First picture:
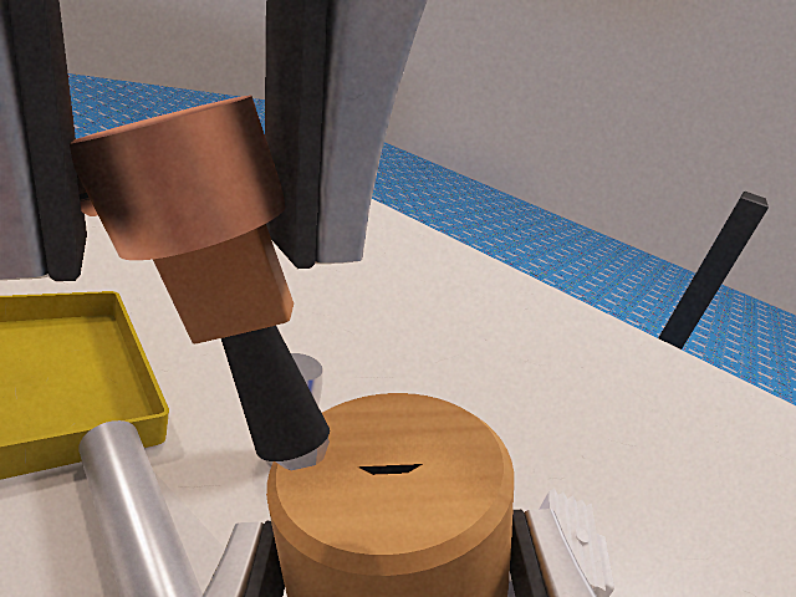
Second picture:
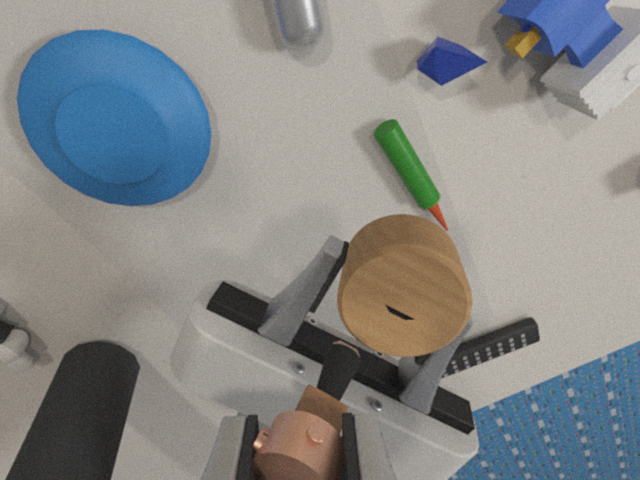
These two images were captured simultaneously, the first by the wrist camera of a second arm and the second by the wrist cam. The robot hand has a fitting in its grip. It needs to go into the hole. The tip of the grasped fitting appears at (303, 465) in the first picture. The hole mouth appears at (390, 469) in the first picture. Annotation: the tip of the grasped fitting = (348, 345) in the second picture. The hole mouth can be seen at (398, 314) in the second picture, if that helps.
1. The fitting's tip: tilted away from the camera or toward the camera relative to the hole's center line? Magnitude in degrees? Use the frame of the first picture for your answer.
Away, 1 degree
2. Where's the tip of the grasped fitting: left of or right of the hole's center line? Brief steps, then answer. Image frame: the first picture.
Tip at (303, 465), hole at (390, 469)
Gap along the axis ≈ 11.9 mm
Pushed straight in, it lands at (313, 526)
Its miss has a component of 82.4 px left
Scale that way ≈ 6.23 px/mm
Offset = 82.4 / 6.23 = 13.2 mm
=> Left
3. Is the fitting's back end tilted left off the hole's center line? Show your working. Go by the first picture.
Tip at (303, 465)
30 mm back along its center line: (226, 279)
If it were straight, that would be at (271, 269)
The difference has a component of 44.8 px left
At about 8.76 px/mm, that's 44.8 / 8.76 = 5.1 mm
Its back end leans asin(5.1 / 30) = 10° that way, so its tip points right
=> Yes
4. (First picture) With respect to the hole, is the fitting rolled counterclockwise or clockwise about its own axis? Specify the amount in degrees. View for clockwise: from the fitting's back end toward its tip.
Counterclockwise, 4 degrees
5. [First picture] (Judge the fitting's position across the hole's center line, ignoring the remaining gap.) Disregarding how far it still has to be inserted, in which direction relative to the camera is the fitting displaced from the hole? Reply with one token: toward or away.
toward
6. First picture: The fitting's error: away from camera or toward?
Toward the camera.
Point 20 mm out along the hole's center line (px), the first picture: (382, 370)
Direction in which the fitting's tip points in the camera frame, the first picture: [0.22, 0.87, 0.45]
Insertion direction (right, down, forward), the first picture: [0.05, 0.91, 0.41]
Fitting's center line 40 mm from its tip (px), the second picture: (303, 452)
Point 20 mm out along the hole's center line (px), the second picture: (400, 354)
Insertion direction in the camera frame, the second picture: [0.14, -0.42, 0.90]
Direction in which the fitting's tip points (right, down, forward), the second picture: [0.31, -0.37, 0.87]
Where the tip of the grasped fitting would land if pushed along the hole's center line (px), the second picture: (351, 323)
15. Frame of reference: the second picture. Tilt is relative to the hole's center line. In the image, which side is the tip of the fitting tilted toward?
Right
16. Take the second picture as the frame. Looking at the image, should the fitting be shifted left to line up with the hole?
No
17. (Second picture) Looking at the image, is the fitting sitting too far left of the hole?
Yes
